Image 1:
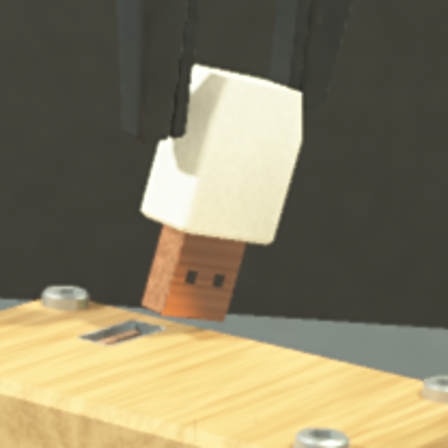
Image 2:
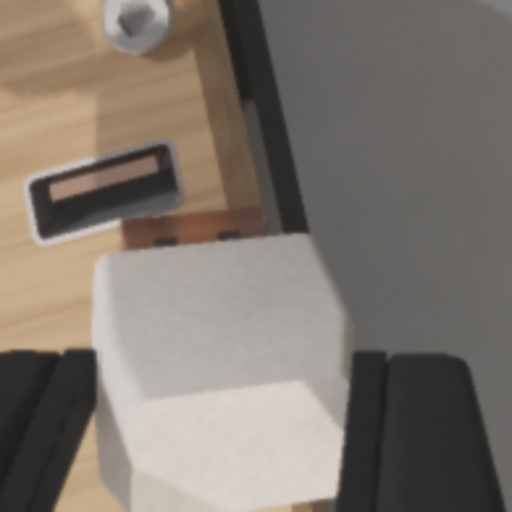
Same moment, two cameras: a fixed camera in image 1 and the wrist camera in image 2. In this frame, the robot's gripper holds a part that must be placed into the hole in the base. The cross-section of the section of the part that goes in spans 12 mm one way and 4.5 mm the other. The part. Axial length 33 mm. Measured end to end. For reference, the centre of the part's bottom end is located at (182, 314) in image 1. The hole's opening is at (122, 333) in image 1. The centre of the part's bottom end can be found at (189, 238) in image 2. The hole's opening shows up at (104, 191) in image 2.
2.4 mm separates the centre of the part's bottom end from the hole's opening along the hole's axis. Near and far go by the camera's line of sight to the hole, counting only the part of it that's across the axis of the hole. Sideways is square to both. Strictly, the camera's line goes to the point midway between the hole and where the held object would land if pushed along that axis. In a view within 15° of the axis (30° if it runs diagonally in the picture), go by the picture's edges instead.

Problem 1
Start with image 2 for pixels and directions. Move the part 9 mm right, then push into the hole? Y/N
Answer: No. That move goes the wrong way. Swing the part's back end 13° left, pivoting on its leading end. Turn it 14° counterclockwise, as seen from its back end. Move the part 9 mm left. Then guide it straight in.

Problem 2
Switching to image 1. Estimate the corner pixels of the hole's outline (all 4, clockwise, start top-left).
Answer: (78, 337), (133, 320), (164, 328), (110, 345)

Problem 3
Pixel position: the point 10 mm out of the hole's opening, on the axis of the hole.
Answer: (126, 260)

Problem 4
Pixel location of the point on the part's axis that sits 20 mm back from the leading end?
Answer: (222, 172)

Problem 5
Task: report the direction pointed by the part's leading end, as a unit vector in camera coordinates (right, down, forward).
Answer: [-0.27, 0.93, 0.24]

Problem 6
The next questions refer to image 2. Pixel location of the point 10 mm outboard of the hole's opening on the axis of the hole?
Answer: (84, 230)

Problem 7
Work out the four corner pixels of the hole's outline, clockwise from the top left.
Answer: (27, 181), (168, 141), (181, 201), (39, 241)

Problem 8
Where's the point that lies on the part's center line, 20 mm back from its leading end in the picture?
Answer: (218, 352)

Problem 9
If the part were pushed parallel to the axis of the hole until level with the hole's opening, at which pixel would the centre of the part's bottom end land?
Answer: (192, 228)

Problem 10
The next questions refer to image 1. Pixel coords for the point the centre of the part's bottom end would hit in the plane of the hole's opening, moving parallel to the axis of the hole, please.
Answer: (181, 331)

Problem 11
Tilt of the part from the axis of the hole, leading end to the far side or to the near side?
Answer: Near side

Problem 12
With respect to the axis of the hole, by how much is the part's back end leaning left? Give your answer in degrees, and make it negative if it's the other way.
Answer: -12

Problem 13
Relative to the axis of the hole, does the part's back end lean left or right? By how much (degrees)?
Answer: 12° right
